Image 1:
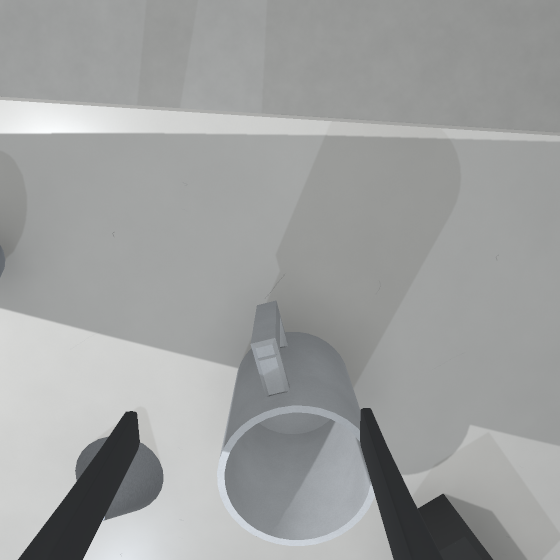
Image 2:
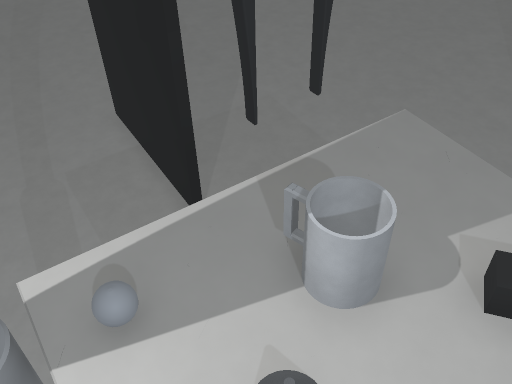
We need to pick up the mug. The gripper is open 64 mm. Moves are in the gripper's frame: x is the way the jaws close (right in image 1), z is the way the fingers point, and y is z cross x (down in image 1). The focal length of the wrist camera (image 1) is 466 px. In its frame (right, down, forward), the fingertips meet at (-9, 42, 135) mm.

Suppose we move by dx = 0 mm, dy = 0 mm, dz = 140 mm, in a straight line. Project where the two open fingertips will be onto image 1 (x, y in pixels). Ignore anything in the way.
(209, 295) and (319, 294)

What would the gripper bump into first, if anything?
Nothing

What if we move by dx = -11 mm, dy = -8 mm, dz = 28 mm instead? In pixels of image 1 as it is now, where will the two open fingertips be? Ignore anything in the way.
(128, 363) and (314, 361)

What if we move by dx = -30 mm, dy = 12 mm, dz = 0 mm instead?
(40, 464) and (257, 462)

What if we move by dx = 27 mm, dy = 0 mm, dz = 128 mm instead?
(254, 301) and (369, 299)

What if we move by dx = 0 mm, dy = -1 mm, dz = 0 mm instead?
(138, 423) and (360, 420)

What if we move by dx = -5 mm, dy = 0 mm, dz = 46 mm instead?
(161, 363) and (327, 360)

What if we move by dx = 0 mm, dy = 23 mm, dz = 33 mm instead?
(170, 434) and (343, 432)

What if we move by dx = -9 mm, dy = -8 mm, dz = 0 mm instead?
(105, 402) and (330, 399)
